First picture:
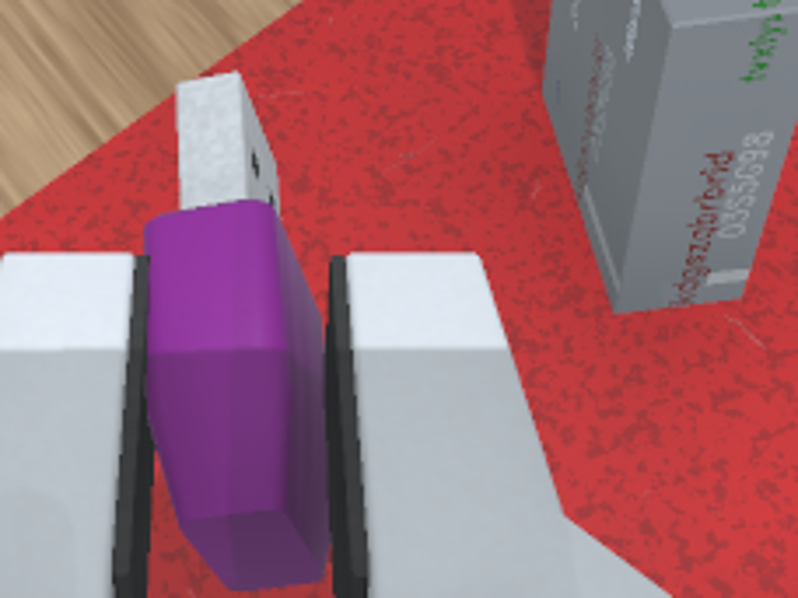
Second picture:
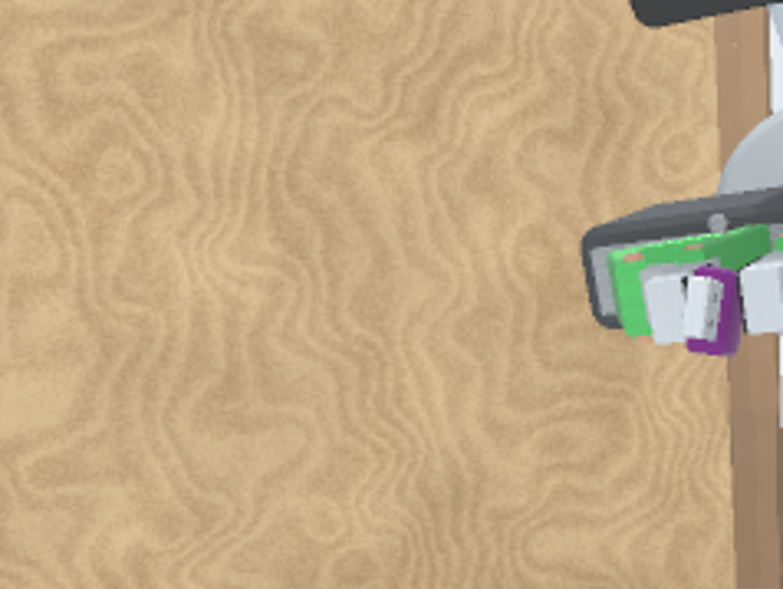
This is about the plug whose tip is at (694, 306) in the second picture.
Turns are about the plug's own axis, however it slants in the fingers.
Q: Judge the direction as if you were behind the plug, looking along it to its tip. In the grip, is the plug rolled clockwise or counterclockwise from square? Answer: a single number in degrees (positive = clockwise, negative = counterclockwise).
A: -14
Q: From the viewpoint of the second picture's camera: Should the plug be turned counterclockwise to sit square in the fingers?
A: Yes
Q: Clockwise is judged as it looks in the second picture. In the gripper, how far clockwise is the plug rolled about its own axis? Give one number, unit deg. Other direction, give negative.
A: 14
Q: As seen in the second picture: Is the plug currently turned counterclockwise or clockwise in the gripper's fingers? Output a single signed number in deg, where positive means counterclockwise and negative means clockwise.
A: -14
